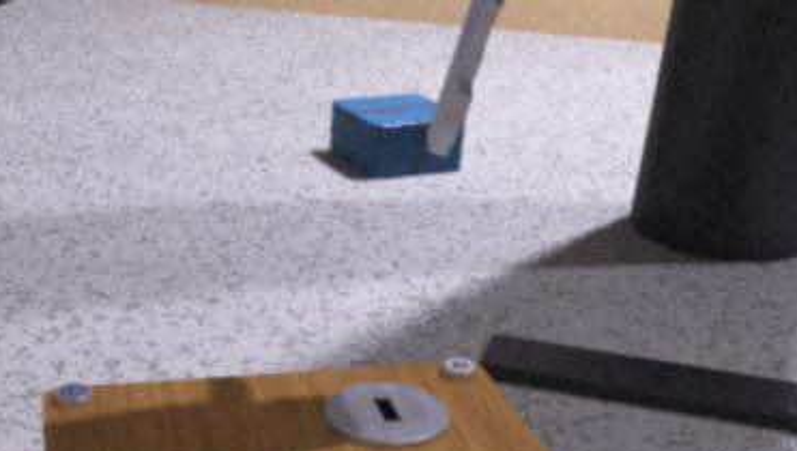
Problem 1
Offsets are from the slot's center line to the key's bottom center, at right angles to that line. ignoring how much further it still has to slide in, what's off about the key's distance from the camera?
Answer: it's too far
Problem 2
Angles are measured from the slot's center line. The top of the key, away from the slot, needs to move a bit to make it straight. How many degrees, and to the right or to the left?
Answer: 14° to the left
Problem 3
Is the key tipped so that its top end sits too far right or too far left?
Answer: right
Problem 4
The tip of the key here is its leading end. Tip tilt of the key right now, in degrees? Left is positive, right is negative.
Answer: +14°
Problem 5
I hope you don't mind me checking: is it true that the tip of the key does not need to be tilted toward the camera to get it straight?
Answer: Yes
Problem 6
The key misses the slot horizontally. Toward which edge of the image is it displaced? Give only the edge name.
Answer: right
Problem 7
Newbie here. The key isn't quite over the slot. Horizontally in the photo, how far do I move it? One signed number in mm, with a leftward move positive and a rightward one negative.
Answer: +4.1 mm
